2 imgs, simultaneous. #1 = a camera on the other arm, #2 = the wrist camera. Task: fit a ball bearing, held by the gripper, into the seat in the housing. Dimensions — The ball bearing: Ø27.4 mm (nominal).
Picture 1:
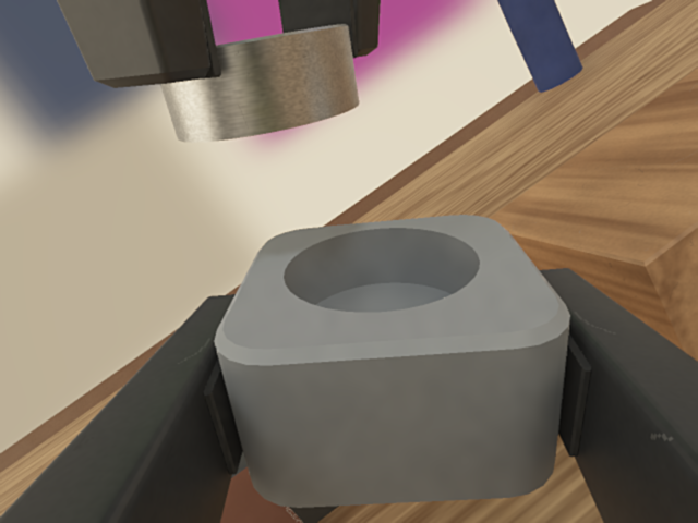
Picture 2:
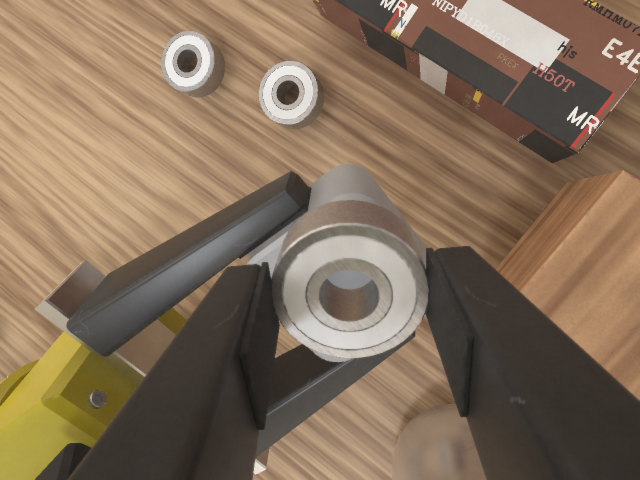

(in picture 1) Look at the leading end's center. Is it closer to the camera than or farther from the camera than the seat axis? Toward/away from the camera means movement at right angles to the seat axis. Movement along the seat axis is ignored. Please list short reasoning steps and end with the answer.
Picture 1: leading end at [269, 118], seat at [379, 262]
Picture 2: leading end at [349, 266], seat at [347, 285]
Let g be the gap along the axis, d the offset away from picture 1's camera, and s the offset to the right in picture 1
s ≈ -13.5 mm
In picture 1 it looks 23.0 mm out along the axis: 0.91 g + 0.41 d + 0.04 s = 23.0
In picture 2 it looks -3.7 mm out along the axis: 0.55 g - 0.53 d + 0.64 s = -3.7
Solving: g = 20.5 mm, d = 11.9 mm
So: Farther
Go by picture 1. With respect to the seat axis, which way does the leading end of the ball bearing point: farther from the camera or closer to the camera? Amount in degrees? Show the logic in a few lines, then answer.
If it were straight, the ball bearing would be seen about 84° from end-on
It's seen about 83° from end-on
Its tail end leans 84 - 83 = 1° closer to the camera, so its leading end points farther from the camera
So: Farther, 1°
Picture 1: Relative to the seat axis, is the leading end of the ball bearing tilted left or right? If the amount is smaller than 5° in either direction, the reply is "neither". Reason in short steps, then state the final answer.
Leading end at [269, 118]
10 mm back along its center line: [253, 46]
If it were straight, that would be at [257, 46]
The difference has a component of 4.4 px left
At about 7.07 px/mm, that's 4.4 / 7.07 = 0.6 mm
Its tail end leans asin(0.6 / 10) = 3° that way, so its leading end points right
So: neither
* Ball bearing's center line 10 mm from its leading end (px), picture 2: [349, 294]
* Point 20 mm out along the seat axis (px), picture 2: [351, 337]
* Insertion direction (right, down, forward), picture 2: [0.01, -0.46, 0.89]
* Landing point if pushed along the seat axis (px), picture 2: [345, 221]
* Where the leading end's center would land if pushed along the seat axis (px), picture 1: [290, 244]
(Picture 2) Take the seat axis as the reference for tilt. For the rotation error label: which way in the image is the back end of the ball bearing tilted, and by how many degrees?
Left, 3°
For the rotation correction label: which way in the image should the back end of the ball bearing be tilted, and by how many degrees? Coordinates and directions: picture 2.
Right, 3°
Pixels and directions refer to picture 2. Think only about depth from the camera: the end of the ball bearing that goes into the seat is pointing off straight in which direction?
Away from the camera
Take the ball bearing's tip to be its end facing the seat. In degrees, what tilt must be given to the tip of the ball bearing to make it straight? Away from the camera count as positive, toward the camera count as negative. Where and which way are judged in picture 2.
-2°
